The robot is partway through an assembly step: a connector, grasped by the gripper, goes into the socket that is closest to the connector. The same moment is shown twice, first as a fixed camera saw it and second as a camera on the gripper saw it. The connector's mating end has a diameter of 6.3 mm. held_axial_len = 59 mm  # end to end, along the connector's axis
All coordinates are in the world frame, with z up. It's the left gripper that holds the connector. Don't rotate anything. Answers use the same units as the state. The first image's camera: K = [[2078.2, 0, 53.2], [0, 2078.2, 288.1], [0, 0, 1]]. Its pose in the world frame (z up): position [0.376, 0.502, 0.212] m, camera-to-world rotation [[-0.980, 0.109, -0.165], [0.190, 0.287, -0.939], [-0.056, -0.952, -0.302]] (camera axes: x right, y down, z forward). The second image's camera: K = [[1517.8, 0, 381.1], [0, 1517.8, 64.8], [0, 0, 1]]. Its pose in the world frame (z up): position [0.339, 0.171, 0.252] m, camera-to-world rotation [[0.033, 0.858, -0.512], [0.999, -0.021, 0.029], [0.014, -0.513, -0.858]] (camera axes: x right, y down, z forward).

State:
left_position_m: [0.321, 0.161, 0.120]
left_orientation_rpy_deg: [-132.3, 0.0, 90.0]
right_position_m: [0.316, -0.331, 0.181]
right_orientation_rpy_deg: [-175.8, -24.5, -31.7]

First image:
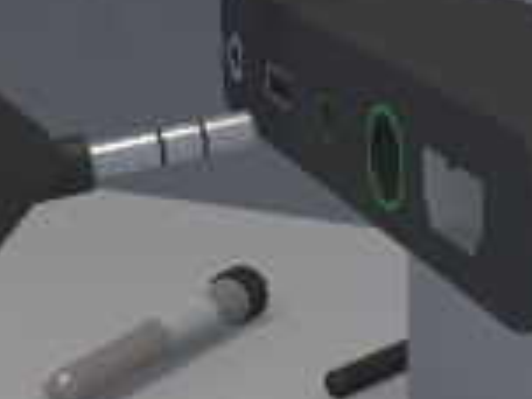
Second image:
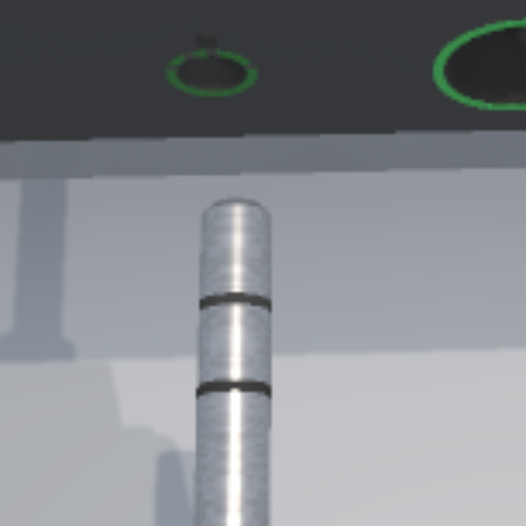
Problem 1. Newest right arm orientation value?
[-175.8, -24.5, -31.7]
